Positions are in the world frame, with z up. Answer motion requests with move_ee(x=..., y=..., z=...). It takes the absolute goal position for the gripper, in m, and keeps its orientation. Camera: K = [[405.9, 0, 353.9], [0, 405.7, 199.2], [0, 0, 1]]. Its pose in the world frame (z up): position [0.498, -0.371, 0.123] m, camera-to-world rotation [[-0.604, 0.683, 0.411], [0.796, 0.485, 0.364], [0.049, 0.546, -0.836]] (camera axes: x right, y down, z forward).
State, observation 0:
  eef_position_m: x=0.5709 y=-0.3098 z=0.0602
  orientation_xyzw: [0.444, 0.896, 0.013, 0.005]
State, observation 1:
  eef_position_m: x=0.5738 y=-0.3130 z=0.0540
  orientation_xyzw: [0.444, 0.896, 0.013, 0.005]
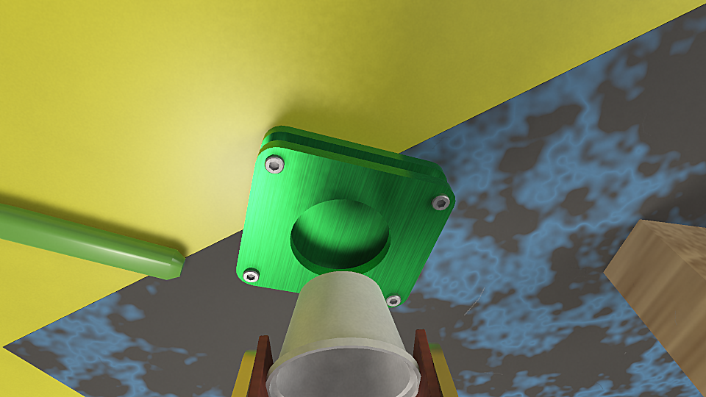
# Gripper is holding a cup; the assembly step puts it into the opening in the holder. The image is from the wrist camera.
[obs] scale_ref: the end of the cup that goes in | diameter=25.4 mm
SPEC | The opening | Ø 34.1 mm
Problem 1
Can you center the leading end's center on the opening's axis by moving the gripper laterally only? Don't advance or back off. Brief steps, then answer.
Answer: Now at x=0.5738 y=-0.3130 z=0.0540
Move by x=-0.0052 y=-0.0032 z=0.0000
x: 0.5738 - 0.0052 = 0.5686
y: -0.3130 - 0.0032 = -0.3162
z: 0.0540 + 0.0000 = 0.0540
=> move_ee(x=0.5686, y=-0.3162, z=0.0540)
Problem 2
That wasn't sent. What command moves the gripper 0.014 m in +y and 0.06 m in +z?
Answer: move_ee(x=0.5738, y=-0.2990, z=0.1140)
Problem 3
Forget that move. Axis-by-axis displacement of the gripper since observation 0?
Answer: x=0.0029 y=-0.0032 z=-0.0062
